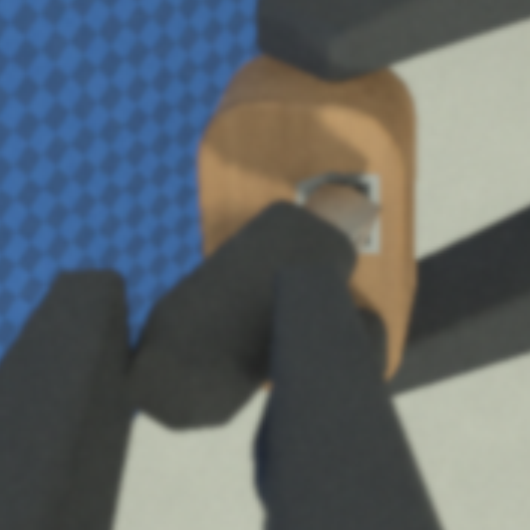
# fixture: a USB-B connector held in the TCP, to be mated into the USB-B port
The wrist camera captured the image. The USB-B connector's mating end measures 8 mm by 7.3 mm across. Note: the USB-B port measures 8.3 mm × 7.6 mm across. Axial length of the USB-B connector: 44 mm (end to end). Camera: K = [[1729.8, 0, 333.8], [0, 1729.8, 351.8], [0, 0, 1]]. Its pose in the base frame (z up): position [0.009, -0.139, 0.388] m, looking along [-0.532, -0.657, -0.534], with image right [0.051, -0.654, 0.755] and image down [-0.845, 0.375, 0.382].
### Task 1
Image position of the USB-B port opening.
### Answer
[338, 212]
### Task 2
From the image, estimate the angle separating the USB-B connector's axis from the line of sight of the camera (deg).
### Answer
32°
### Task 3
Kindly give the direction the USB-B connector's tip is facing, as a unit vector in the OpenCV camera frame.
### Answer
[0.38, -0.43, 0.82]
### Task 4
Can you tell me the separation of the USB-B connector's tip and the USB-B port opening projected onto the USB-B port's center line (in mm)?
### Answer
4.8 mm
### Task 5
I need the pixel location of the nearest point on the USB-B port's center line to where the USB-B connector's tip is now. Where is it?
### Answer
[332, 231]
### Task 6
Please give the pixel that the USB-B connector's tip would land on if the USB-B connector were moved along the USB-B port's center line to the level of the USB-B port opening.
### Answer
[349, 198]
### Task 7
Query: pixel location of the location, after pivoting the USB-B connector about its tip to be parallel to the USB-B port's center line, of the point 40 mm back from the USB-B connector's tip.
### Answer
[285, 408]
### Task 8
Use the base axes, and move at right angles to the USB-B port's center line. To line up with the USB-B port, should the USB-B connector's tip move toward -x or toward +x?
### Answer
-x
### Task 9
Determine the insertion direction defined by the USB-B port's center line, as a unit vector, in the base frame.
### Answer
[0.00, -0.84, -0.54]
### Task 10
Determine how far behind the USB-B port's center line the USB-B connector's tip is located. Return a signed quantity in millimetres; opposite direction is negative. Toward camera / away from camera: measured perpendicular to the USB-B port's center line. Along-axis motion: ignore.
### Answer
-2.1
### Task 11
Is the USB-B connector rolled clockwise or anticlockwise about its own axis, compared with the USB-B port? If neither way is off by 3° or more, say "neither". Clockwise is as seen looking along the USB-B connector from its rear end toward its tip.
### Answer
Clockwise
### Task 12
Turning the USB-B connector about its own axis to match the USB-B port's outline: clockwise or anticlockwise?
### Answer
Anticlockwise
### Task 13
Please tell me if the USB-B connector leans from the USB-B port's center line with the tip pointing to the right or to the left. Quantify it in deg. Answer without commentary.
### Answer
Right, 15°
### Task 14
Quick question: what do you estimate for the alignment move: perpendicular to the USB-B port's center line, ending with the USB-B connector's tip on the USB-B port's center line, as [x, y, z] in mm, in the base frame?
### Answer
[-1.9, 0.6, -1.0]
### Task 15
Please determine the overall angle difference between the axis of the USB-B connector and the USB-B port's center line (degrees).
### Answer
15°
